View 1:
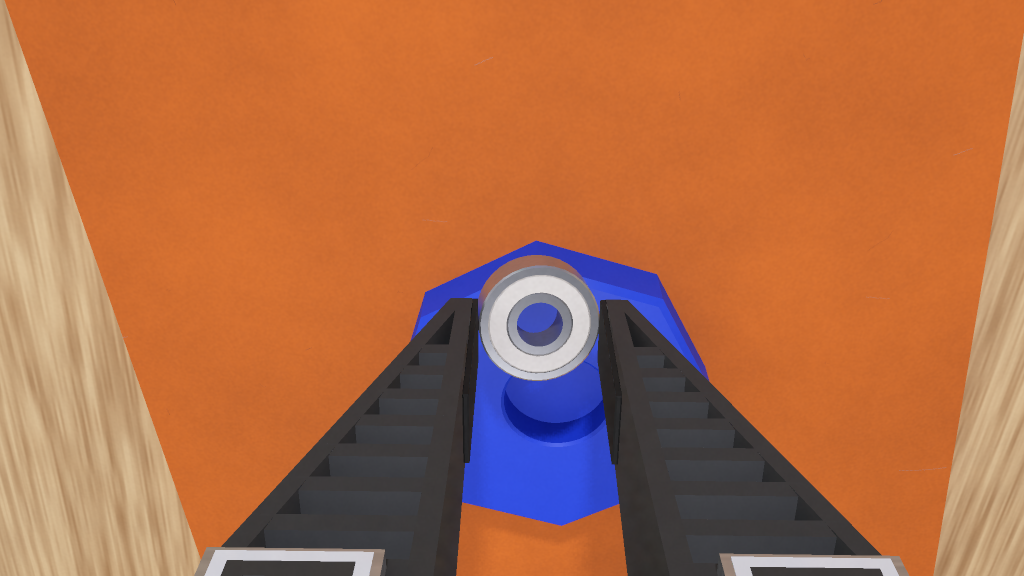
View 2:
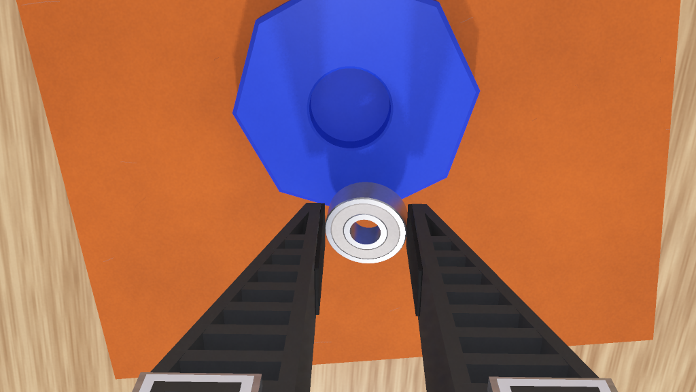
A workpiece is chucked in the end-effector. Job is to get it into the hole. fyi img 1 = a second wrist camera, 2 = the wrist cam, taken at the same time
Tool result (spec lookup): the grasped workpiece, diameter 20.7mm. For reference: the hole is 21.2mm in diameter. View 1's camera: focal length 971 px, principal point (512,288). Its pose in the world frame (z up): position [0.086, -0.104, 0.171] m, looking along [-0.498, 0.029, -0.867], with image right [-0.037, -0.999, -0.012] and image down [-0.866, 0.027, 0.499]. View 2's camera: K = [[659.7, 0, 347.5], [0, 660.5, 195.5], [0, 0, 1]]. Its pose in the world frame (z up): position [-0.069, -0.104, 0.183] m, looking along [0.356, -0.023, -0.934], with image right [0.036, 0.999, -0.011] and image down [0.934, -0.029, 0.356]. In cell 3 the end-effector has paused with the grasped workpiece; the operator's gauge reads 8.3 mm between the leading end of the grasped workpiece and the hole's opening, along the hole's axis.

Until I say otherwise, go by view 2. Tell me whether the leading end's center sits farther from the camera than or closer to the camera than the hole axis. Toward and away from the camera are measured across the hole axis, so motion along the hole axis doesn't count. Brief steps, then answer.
View 2: leading end at (367,215), hole at (349,109)
View 1: leading end at (534,311), hole at (557,402)
Let g be the gap along the axis, d the offset away from view 2's camera, and s the offset to the right in view 2
s ≈ 4.2 mm
In view 2 it looks 27.1 mm out along the axis: 0.23 g + 0.97 d - 0.05 s = 27.1
In view 1 it looks -16.1 mm out along the axis: 0.6 g - 0.8 d - 0.03 s = -16.1
Solving: g = 8.3 mm, d = 26.2 mm
So: Farther
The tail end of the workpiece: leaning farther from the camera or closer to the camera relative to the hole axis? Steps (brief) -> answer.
Leading end at (367,215)
10 mm back along its center line: (364,239)
If it were straight, that would be at (368,231)
The difference has a component of 8.4 px farther from the camera
At about 3.7 px/mm, that's 8.4 / 3.7 = 2.3 mm
Its tail end leans asin(2.3 / 10) = 13° that way, so its leading end points closer to the camera
So: Farther
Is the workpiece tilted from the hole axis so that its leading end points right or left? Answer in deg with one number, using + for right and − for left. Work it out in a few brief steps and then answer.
Leading end at (367,215)
10 mm back along its center line: (364,239)
If it were straight, that would be at (368,231)
The difference has a component of 4.5 px left
At about 4.05 px/mm, that's 4.5 / 4.05 = 1.1 mm
Its tail end leans asin(1.1 / 10) = 6° that way, so its leading end points right
So: 6
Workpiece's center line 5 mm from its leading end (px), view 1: (538,320)
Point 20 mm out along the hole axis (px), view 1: (560,469)
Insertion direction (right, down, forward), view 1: [0.01, -0.50, 0.87]
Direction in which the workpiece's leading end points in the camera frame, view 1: [-0.09, -0.29, 0.95]
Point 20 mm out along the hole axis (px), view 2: (349,130)
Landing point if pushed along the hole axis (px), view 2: (367,203)
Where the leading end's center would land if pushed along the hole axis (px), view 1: (534,288)
